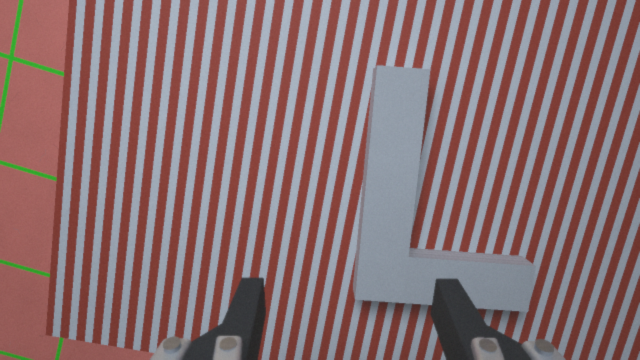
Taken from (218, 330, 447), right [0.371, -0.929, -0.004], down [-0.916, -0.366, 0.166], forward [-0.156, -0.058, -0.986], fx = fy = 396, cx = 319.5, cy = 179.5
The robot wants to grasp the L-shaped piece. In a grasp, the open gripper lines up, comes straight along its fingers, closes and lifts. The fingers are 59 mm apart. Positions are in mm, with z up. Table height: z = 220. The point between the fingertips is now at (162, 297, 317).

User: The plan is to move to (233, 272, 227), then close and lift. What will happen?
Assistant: A finger hits the L-shaped piece on the way in.

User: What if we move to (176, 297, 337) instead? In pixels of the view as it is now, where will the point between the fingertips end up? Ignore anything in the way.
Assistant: (371, 286)

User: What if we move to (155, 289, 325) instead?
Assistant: (365, 336)

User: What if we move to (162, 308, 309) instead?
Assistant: (321, 277)

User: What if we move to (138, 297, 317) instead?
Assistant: (323, 355)

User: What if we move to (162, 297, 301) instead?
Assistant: (346, 278)
